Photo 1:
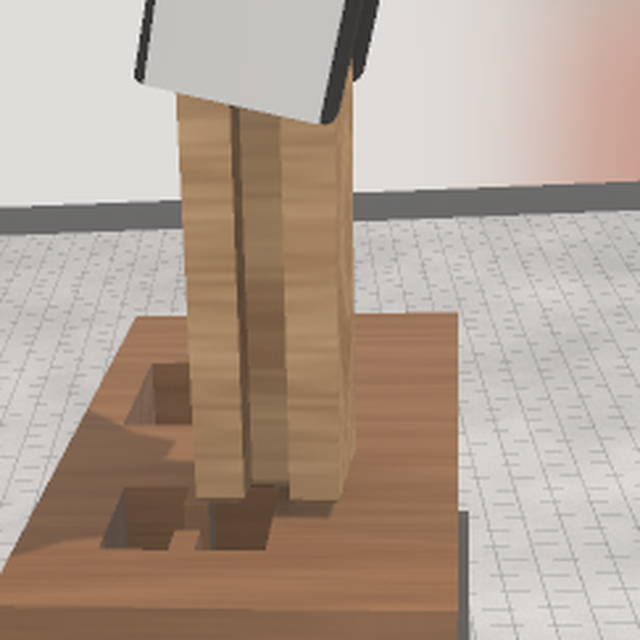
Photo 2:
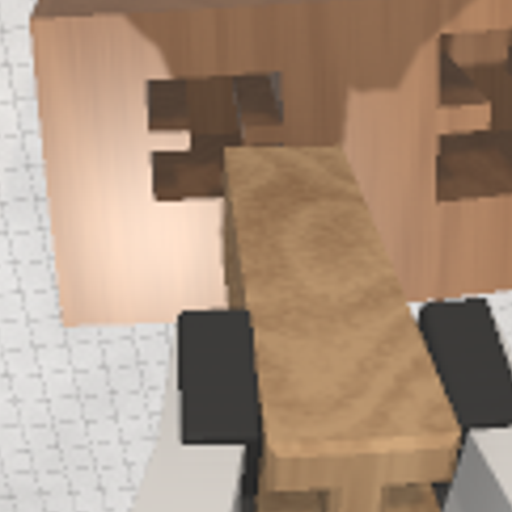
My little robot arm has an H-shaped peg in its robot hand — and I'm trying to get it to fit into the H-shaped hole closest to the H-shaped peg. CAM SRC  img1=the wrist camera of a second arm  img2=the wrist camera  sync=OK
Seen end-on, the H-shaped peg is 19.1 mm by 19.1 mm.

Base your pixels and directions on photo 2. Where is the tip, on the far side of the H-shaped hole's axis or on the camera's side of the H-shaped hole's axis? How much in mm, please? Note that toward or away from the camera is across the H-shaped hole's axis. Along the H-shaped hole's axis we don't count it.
12.0 mm to the far side

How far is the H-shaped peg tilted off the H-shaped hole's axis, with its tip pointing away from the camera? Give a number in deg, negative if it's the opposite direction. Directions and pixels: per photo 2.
0.2

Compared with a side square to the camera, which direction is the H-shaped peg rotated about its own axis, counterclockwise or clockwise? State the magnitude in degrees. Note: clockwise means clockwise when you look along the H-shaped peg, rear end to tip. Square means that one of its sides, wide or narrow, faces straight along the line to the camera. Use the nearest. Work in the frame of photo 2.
14.7° clockwise

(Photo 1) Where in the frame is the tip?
[277, 479]

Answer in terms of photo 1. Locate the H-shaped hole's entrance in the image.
[191, 517]

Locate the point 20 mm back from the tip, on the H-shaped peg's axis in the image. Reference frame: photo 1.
[273, 337]

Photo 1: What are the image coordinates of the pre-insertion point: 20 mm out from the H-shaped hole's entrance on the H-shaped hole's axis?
[184, 373]

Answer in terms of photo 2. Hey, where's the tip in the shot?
[280, 196]

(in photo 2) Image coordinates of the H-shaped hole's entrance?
[216, 138]

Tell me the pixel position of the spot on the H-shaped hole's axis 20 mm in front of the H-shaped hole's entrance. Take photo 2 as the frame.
[223, 190]

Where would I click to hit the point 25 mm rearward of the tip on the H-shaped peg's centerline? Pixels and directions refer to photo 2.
[298, 270]

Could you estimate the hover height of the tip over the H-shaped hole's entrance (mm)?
1.5

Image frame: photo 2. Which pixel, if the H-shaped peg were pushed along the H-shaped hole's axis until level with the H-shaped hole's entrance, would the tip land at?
[279, 193]

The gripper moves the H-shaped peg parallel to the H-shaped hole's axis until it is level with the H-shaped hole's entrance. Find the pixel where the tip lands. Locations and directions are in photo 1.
[278, 490]
